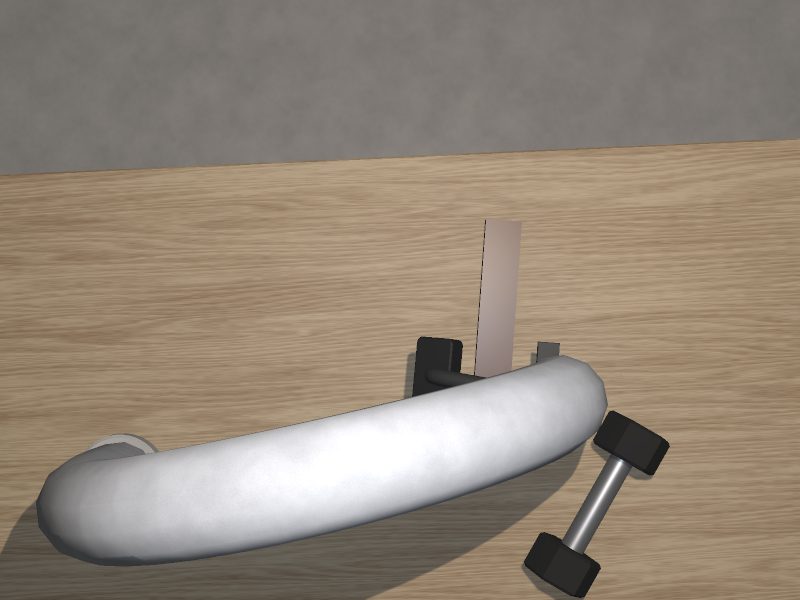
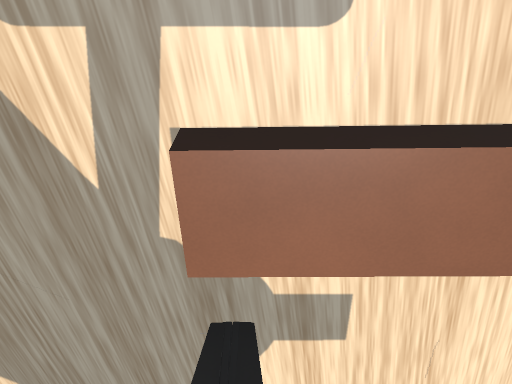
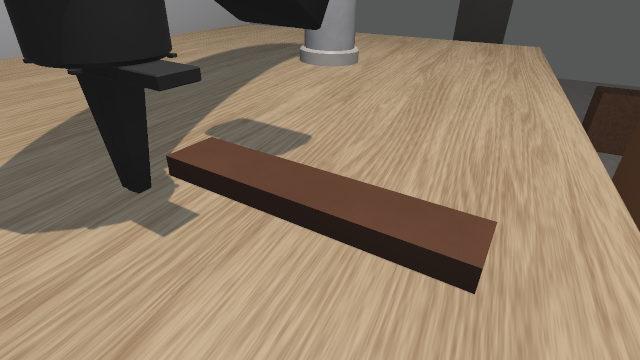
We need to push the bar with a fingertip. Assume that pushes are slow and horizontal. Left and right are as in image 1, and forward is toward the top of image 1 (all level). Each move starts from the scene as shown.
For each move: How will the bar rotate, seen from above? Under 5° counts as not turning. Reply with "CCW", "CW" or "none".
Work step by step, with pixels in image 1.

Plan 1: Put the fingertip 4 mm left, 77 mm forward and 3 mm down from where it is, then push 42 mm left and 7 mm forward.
Center of mass: (497, 308)
Path: (532, 314) to (491, 308)
The line of the push goes through the center of mass.
That leaves almost no lever to turn it.
Answer: none

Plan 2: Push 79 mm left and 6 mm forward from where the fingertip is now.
Center of mass: (497, 308)
Path: (536, 390) to (459, 384)
Looking along the push, its line passes 80 mm left of the center of mass.
Pushing on the left turns it clockwise.
Answer: CW

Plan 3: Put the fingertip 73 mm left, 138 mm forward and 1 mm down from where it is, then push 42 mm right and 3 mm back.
Center of mass: (497, 308)
Path: (464, 255) to (506, 258)
Looking along the push, its line passes 52 mm left of the center of mass.
Pushing on the left turns it clockwise.
Answer: CW
